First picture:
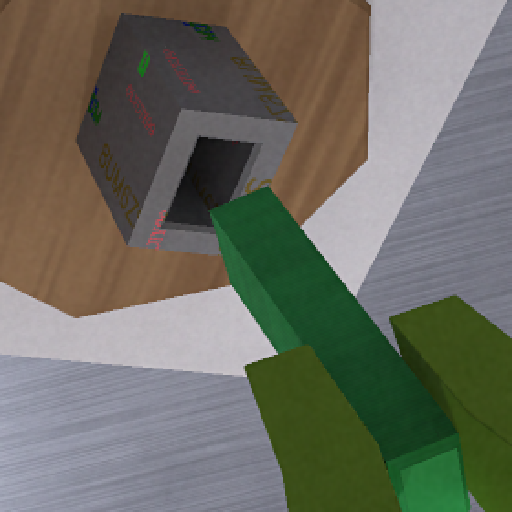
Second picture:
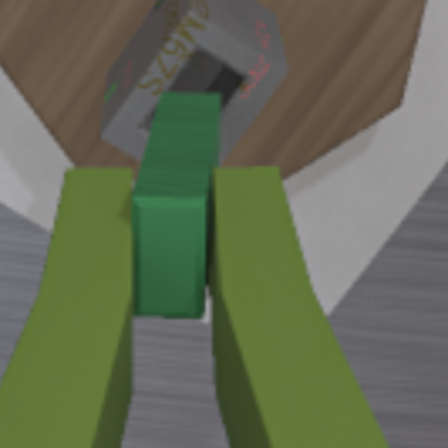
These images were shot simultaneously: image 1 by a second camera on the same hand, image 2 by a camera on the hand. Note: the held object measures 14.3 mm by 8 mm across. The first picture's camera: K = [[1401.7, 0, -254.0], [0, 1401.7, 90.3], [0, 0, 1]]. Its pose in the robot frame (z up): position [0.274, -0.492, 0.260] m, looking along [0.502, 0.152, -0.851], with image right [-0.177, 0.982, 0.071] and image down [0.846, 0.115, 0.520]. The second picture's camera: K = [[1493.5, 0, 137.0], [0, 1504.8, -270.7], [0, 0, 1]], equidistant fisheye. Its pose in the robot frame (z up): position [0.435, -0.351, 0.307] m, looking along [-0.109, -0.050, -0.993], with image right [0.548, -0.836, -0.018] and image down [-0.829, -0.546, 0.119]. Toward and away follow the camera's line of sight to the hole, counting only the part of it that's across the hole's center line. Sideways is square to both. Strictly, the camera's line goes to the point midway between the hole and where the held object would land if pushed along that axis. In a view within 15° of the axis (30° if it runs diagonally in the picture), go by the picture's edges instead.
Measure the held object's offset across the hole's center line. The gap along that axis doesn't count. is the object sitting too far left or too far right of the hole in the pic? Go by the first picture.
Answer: too far right
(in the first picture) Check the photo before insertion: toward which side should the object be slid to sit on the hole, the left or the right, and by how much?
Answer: The left, 0.8 mm
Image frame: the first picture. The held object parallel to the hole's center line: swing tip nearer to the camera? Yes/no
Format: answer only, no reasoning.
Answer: No
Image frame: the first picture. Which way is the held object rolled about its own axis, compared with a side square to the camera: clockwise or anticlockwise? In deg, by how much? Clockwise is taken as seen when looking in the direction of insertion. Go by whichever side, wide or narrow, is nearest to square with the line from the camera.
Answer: Clockwise, 14.0°
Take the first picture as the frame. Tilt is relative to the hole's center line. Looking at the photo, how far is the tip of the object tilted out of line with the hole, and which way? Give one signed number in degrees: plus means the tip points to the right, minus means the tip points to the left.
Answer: -3.2°
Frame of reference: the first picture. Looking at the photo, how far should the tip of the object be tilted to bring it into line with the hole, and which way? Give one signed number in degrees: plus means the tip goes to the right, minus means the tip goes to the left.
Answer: 3.2°
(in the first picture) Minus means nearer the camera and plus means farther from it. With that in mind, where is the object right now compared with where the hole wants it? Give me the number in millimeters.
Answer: -0.7 mm
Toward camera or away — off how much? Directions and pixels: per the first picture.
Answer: 0.7 mm toward the camera.
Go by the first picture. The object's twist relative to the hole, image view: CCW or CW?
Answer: CCW
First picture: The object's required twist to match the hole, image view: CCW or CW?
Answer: CW
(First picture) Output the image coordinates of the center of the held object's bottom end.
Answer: [245, 230]
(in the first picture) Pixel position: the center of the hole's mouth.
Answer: [210, 185]
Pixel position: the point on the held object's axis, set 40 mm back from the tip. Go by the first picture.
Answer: [414, 465]
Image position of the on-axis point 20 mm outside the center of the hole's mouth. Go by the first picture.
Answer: [266, 276]
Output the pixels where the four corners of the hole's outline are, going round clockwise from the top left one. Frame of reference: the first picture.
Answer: [200, 139], [257, 145], [220, 230], [165, 224]
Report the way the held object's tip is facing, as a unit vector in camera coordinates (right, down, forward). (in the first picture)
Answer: [-0.17, -0.56, 0.81]
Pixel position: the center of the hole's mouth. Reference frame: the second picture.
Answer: [193, 104]
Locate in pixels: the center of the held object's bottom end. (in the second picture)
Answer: [190, 141]
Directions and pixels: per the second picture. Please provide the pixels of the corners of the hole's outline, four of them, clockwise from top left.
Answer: [198, 49], [246, 79], [189, 158], [141, 129]
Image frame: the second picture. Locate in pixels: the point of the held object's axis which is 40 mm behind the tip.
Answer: [170, 249]
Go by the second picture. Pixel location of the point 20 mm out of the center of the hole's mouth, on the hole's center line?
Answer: [196, 159]
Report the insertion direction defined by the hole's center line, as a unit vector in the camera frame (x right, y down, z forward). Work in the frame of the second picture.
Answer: [0.02, -0.12, 0.99]
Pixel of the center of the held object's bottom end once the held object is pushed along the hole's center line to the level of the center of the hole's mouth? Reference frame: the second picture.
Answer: [189, 110]
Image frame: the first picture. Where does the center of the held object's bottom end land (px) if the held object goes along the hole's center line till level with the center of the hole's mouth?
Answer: [213, 179]
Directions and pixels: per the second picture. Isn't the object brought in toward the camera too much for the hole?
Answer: No
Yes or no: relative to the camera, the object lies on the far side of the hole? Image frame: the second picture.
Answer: Yes
